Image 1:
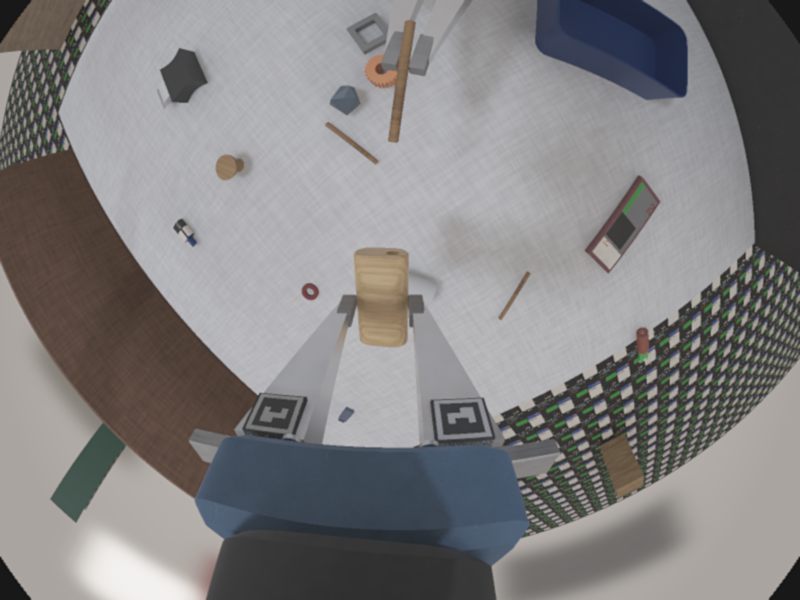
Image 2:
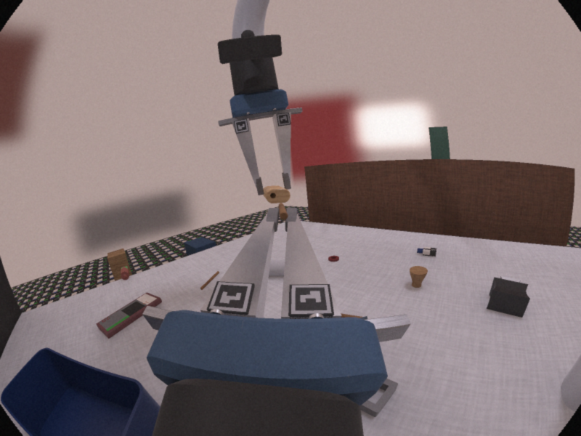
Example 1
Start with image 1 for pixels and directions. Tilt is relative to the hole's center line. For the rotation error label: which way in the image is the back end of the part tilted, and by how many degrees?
Right, 7°
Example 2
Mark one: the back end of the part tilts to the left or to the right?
right
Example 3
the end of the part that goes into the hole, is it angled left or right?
left
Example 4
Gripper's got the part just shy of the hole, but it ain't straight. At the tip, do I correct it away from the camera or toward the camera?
Toward
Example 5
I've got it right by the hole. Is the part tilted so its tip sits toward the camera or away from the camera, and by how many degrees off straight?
Tip away from the camera, 5°
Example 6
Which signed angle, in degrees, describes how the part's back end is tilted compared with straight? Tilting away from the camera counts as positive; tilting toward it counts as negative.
-5°
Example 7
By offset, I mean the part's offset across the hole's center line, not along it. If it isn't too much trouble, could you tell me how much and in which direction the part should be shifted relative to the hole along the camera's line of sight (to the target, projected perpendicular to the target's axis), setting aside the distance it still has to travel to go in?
3 mm toward the camera
